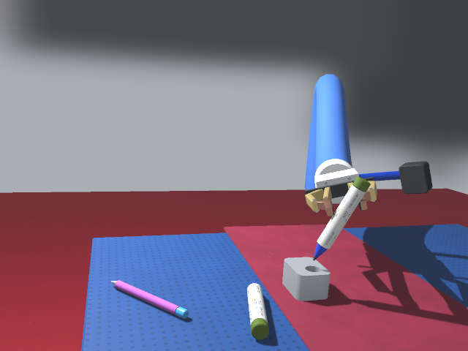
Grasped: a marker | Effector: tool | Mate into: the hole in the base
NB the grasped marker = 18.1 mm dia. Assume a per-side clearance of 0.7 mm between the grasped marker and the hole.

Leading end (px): x=313, y=260
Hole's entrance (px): x=312, y=268
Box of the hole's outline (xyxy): [305, 265, 320, 272]
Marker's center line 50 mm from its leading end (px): x=334, y=227
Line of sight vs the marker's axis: 71 deg
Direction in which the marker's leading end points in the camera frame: [-0.46, 0.85, 0.25]
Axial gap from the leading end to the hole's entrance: 10.9 mm
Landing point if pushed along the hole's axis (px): x=312, y=268
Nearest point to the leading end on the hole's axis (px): x=313, y=260
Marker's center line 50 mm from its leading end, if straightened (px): x=317, y=221
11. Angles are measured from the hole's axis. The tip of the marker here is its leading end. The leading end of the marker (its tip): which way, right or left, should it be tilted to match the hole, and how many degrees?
Right, 25°
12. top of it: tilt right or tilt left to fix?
left
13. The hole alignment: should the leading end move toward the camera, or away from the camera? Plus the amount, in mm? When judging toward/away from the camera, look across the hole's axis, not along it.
Unclear from this view: somewhere between 11.0 mm toward and 3.0 mm away. I'd look again from closer, or from another side.
